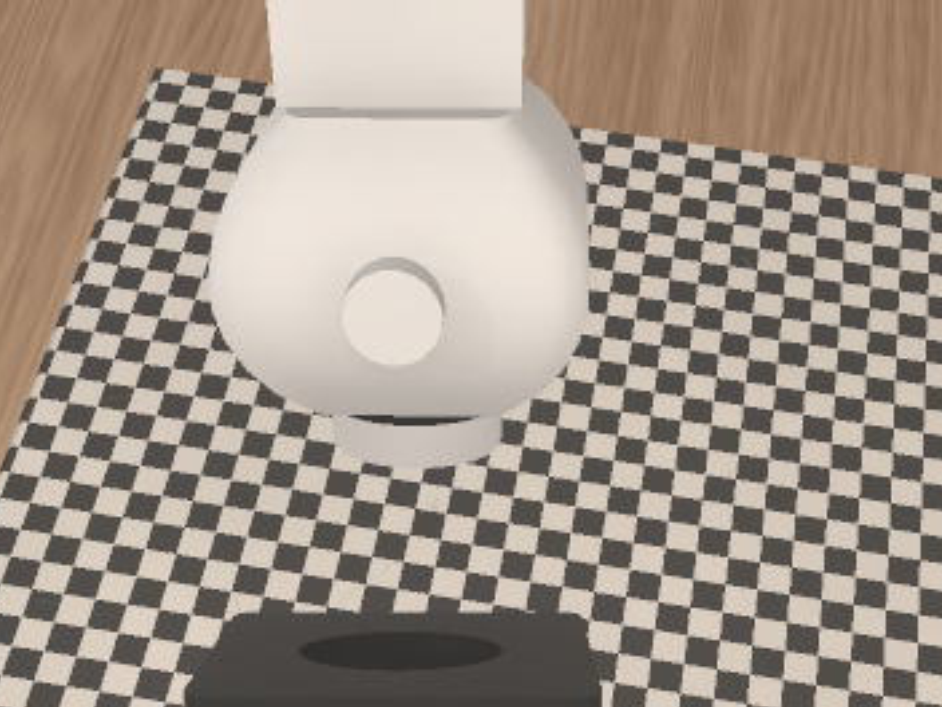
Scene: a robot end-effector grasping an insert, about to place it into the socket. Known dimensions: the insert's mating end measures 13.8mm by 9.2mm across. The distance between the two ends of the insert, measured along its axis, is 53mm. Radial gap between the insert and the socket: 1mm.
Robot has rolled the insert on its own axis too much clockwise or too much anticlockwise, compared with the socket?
clockwise
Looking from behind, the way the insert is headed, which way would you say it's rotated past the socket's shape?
Clockwise.
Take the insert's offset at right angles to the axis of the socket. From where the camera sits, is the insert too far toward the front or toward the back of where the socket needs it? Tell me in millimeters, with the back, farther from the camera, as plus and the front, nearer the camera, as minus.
+11 mm
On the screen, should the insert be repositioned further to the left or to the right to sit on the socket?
It should be repositioned further to the left.
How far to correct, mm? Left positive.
2 mm
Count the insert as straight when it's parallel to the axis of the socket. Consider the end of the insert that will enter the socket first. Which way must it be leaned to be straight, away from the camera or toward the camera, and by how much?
Toward the camera, 21°
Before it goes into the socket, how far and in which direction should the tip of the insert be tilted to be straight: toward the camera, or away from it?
21° toward the camera
